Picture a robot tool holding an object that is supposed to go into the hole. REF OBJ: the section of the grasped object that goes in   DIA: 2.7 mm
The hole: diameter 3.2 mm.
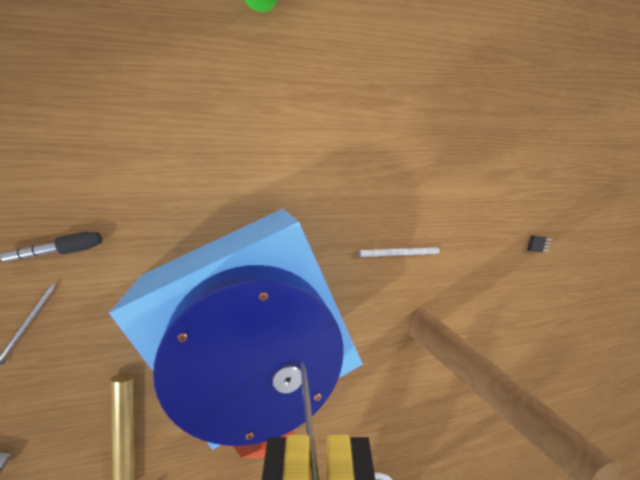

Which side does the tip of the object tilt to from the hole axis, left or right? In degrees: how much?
right, 10 degrees
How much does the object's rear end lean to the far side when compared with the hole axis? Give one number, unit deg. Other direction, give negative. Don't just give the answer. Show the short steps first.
Tip at [302, 361]
30 mm back along its center line: [309, 425]
If it were straight, that would be at [319, 409]
The difference has a component of 13.9 px to the far side
At about 2.03 px/mm, that's 13.9 / 2.03 = 6.8 mm
Its rear end leans asin(6.8 / 30) = 13° that way, so its tip points to the near side
Final answer: 13
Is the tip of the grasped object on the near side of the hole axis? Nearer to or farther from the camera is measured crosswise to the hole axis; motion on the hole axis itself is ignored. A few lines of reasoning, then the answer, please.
Tip at [302, 361], hole at [288, 380]
Gap along the axis ≈ 7.7 mm
Pushed straight in, it lands at [298, 352]
Its miss has a component of 23.2 px to the near side
Scale that way ≈ 1.65 px/mm
Offset = 23.2 / 1.65 = 14.1 mm
Final answer: yes
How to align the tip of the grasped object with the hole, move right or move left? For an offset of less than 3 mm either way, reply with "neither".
left
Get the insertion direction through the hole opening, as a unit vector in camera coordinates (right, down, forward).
[-0.25, -0.23, 0.94]
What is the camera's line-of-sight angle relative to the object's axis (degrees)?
52 degrees
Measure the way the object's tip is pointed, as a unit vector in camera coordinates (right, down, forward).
[-0.13, -0.48, 0.87]
